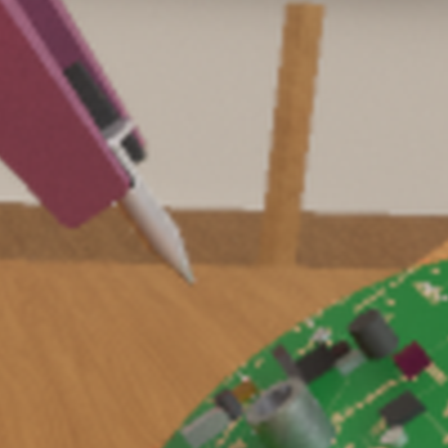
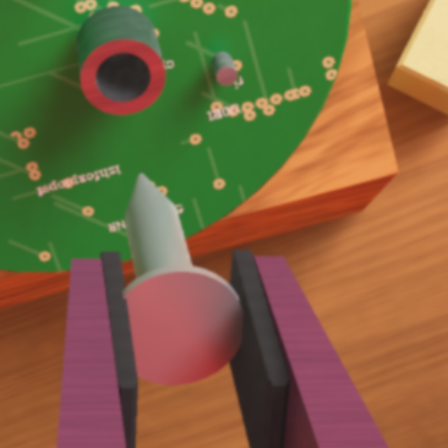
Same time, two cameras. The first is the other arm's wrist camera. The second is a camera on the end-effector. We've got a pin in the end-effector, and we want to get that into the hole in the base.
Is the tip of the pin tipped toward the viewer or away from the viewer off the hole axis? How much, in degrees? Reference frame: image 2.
2 degrees away

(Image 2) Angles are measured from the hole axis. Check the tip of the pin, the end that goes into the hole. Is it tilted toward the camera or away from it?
Away from it

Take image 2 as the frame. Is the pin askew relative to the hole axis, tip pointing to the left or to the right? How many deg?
2 degrees left

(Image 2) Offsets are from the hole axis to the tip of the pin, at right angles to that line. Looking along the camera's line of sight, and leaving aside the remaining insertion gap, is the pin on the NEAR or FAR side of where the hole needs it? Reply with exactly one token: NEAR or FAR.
NEAR

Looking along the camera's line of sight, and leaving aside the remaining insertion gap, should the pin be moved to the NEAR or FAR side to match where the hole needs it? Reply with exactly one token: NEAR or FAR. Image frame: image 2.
FAR

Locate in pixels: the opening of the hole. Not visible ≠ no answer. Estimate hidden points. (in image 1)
[273, 400]

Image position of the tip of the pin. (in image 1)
[191, 282]

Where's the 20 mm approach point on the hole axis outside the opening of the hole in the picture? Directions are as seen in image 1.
[206, 309]

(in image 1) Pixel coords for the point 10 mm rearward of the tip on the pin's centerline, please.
[158, 234]

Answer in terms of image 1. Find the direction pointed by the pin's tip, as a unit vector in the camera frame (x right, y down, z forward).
[0.57, 0.77, 0.29]

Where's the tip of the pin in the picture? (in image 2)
[141, 176]

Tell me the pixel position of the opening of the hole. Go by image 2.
[123, 77]

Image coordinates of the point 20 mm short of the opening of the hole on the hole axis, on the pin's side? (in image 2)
[137, 157]

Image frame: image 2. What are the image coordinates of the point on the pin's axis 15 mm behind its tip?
[158, 250]

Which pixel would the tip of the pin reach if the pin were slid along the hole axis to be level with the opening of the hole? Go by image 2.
[122, 73]

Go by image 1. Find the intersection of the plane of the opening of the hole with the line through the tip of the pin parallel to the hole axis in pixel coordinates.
[276, 398]

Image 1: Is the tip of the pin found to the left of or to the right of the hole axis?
Right
